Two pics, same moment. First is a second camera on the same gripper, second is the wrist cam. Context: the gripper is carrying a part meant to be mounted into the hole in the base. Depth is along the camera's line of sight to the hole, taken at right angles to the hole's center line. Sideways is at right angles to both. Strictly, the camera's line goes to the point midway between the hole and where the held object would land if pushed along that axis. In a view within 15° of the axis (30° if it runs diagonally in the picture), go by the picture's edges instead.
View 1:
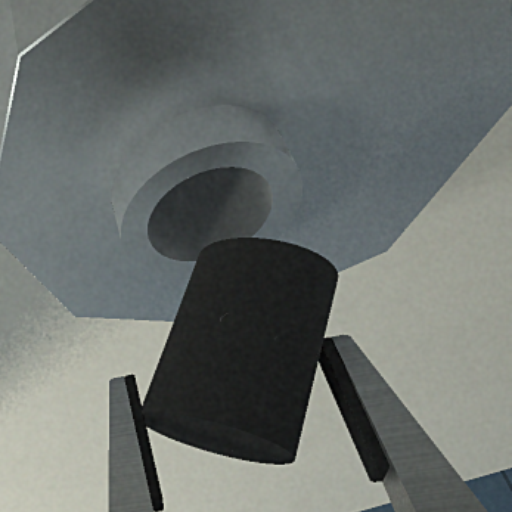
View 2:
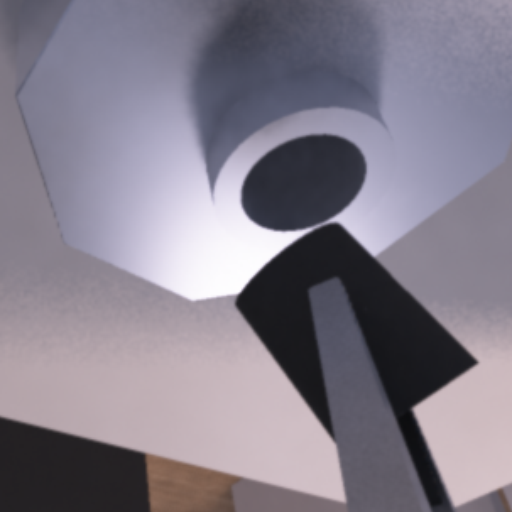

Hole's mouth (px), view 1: (208, 217)
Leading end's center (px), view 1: (265, 269)
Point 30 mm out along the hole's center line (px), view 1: (245, 316)
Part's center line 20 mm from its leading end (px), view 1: (235, 363)
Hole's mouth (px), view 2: (302, 186)
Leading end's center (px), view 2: (287, 267)
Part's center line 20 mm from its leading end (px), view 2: (353, 344)
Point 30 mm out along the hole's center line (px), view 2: (334, 286)
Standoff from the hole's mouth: 24.6 mm
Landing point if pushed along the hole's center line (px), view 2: (265, 187)
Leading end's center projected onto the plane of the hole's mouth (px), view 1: (231, 189)

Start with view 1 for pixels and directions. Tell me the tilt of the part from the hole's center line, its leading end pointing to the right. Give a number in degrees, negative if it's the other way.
32

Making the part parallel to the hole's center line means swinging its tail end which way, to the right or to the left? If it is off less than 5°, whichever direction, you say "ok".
Right

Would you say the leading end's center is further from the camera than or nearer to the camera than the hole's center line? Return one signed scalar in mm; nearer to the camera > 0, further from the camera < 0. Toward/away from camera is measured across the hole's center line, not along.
5.1

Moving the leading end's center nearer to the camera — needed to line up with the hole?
No

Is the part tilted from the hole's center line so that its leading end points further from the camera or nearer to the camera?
Nearer
